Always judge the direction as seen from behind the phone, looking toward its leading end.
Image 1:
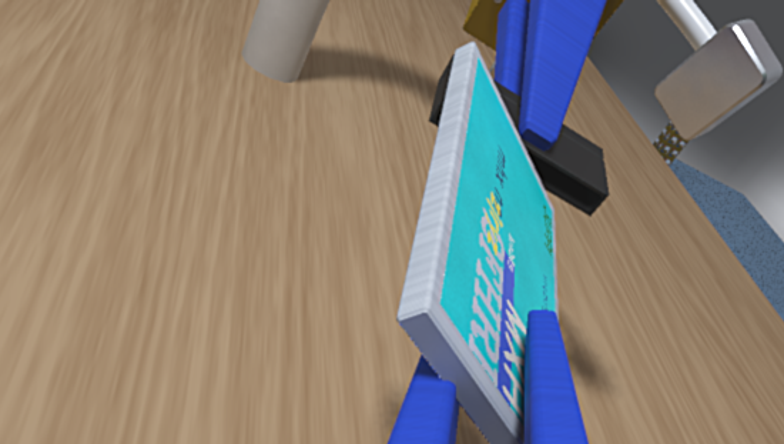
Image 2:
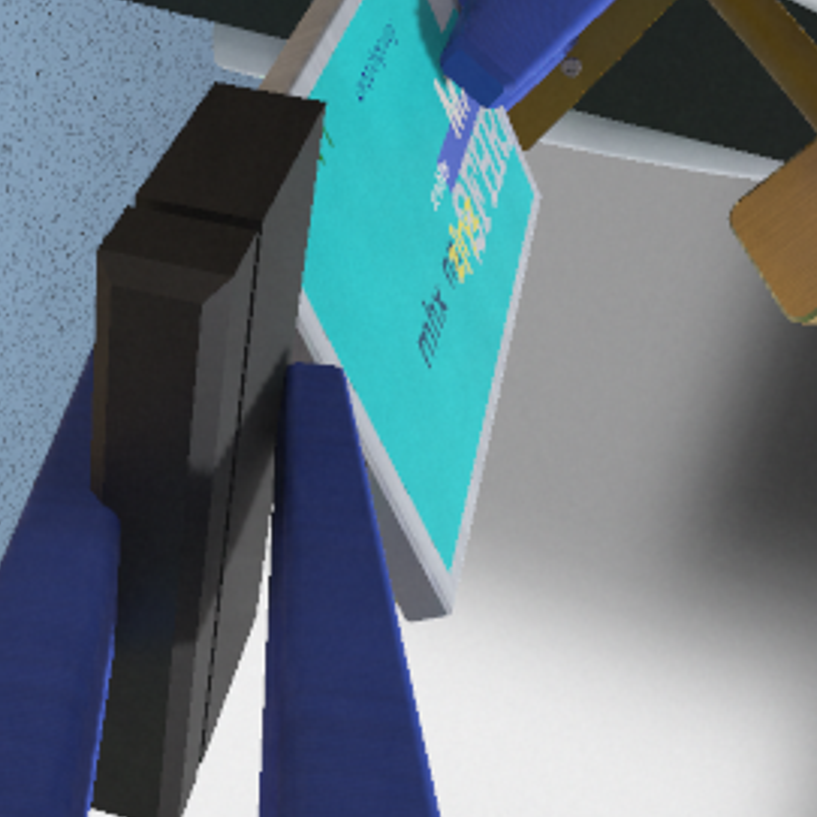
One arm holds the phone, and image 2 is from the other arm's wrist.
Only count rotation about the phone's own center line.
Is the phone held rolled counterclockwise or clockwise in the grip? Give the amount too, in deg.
counterclockwise, 28 deg
